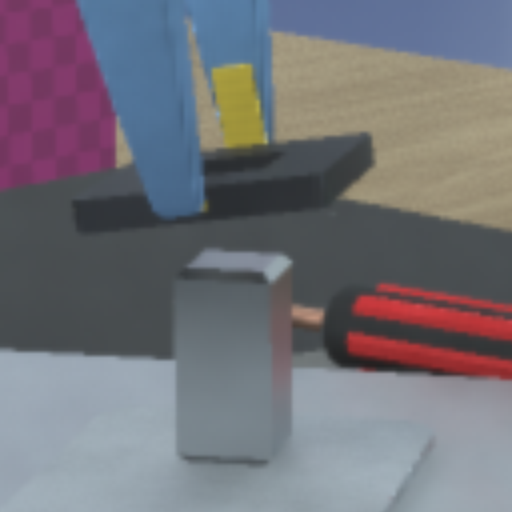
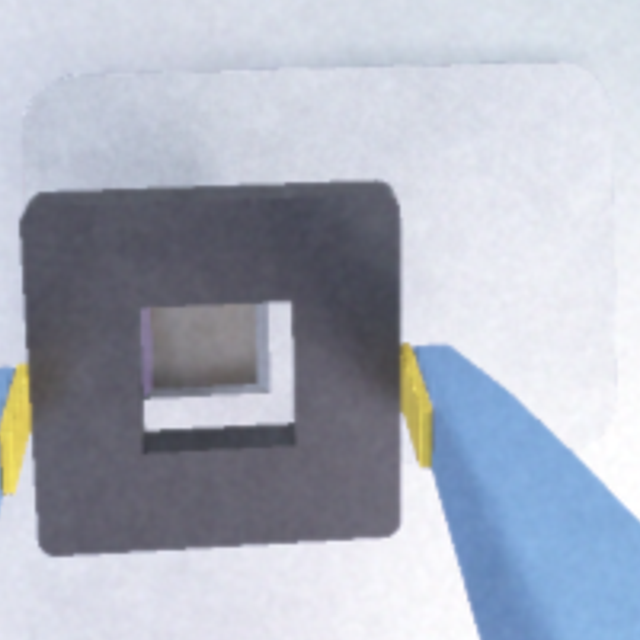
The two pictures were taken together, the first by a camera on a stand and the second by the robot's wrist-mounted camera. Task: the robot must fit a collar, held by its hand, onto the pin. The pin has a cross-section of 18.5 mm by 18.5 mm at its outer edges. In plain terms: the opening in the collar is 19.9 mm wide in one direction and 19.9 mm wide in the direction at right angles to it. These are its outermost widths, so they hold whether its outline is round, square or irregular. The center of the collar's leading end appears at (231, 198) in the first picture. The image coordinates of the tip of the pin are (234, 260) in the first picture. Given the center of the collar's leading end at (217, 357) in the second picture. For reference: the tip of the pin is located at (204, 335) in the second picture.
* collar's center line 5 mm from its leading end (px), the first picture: (227, 173)
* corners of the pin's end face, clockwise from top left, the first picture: (186, 267), (205, 250), (280, 254), (263, 271)
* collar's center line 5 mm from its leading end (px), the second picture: (217, 373)
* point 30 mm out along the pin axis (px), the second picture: (203, 394)
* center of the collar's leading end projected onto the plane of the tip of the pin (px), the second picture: (216, 334)
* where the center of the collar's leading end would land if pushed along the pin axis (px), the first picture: (231, 262)
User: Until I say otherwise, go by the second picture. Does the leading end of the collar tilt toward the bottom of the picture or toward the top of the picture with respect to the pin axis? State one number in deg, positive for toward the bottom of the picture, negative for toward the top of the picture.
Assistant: -9
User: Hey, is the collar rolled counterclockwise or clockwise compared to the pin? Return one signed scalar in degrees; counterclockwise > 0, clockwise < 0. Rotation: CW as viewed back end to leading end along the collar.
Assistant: 0
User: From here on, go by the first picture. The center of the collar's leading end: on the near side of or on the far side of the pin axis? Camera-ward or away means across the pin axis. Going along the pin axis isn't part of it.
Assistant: near side
